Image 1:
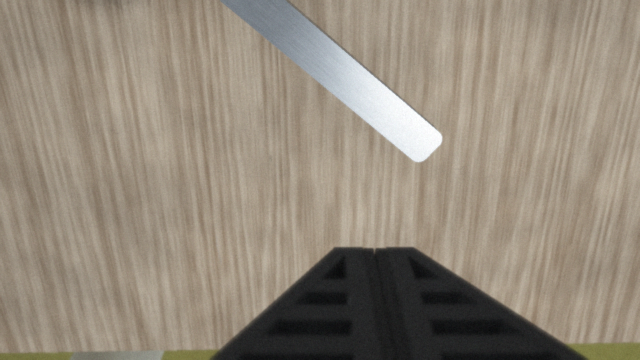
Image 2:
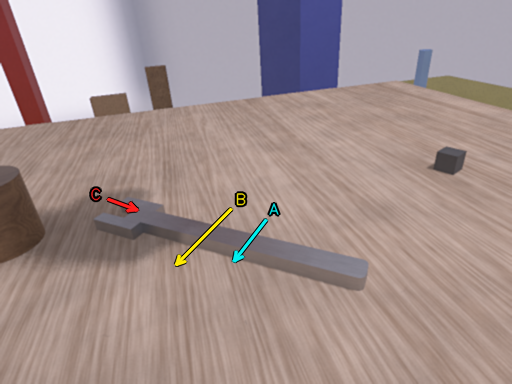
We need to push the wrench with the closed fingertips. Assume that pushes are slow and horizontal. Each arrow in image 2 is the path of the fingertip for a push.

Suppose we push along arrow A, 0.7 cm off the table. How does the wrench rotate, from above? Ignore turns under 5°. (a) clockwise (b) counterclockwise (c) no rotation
a
